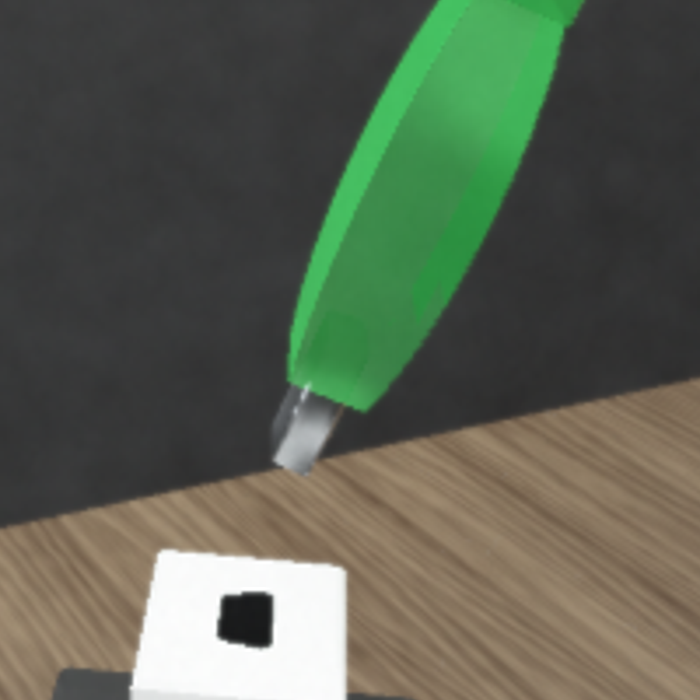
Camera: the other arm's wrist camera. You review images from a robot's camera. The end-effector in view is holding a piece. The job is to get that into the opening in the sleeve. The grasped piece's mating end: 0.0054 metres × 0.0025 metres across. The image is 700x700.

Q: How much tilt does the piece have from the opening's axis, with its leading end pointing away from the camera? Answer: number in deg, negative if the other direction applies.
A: 2
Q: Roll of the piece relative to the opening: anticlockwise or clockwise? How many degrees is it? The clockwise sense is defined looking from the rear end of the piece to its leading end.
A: Anticlockwise, 2°
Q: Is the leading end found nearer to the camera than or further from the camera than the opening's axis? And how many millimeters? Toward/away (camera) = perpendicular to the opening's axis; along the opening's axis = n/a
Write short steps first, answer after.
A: Leading end at [289, 449], opening at [246, 618]
Gap along the axis ≈ 6.9 mm
Pushed straight in, it lands at [279, 550]
Its miss has a component of 70.9 px further from the camera
Scale that way ≈ 8.74 px/mm
Offset = 70.9 / 8.74 = 8.1 mm
Answer: Further, 8.1 mm
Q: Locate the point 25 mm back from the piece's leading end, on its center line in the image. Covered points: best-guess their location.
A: [476, 72]
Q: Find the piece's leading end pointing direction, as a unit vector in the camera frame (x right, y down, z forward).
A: [-0.40, 0.82, 0.40]
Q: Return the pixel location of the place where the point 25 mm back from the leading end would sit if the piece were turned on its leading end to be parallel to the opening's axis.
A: [331, 31]
